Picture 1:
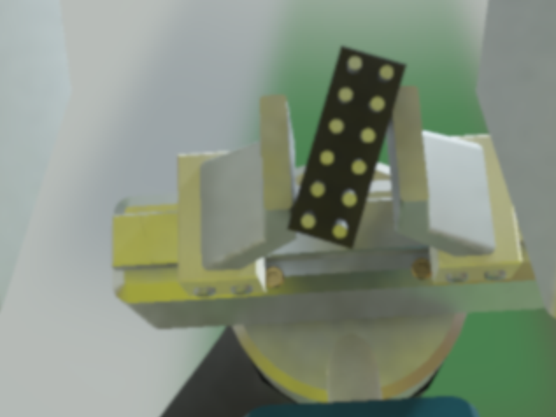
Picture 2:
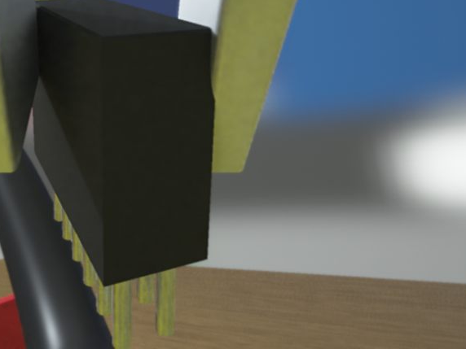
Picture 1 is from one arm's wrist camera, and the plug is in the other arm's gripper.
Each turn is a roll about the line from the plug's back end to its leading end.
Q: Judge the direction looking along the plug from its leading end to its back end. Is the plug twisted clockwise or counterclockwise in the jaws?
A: Clockwise
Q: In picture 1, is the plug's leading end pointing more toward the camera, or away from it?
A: Toward
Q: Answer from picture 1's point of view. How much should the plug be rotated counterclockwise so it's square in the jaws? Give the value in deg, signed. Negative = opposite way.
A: +20
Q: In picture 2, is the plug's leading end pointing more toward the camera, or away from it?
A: Away
